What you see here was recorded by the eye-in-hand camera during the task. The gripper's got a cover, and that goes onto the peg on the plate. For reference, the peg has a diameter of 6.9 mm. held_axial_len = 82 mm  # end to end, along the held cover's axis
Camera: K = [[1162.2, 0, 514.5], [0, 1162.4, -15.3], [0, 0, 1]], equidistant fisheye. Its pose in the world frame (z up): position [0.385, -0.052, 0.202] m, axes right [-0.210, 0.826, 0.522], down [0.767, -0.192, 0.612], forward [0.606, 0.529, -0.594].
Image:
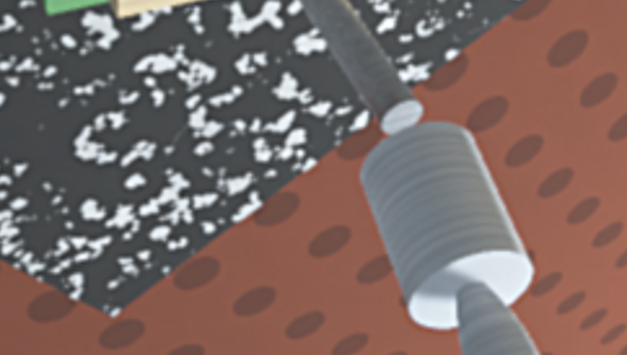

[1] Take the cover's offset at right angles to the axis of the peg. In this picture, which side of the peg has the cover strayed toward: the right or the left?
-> It has strayed toward the left.
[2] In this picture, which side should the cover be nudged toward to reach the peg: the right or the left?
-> It should be nudged toward the right.
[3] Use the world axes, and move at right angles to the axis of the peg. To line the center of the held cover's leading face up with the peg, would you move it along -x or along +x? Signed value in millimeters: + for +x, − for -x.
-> -1
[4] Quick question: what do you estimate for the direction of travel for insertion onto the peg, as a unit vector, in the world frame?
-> [0.00, 0.00, -1.00]
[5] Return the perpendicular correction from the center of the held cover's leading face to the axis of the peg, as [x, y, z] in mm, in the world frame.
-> [-1.2, 1.4, 0.0]
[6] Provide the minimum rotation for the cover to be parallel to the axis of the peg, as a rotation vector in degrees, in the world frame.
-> [-11, -1, 0]
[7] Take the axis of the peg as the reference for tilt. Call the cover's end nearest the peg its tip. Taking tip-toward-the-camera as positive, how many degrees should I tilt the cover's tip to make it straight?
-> 4 degrees
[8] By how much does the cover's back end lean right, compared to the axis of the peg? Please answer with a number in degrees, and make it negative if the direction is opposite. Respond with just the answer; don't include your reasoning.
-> -10
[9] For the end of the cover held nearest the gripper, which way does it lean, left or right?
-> left
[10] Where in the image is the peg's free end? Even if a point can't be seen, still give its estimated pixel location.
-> (402, 117)
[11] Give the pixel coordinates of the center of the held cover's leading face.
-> (417, 161)
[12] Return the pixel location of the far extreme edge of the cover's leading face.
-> (436, 189)
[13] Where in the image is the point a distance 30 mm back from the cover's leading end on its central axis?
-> (486, 326)
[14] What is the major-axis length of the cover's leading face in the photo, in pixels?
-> 119 px
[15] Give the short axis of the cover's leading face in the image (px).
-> 70 px
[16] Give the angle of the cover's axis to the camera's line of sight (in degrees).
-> 54°
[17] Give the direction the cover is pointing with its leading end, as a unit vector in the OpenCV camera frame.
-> [-0.36, -0.65, 0.67]
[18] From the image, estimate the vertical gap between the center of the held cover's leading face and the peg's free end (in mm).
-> 8 mm
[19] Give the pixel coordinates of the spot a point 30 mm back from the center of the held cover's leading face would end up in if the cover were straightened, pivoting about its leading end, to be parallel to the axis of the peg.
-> (523, 313)
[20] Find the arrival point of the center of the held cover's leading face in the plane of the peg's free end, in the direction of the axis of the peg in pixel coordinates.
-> (393, 125)
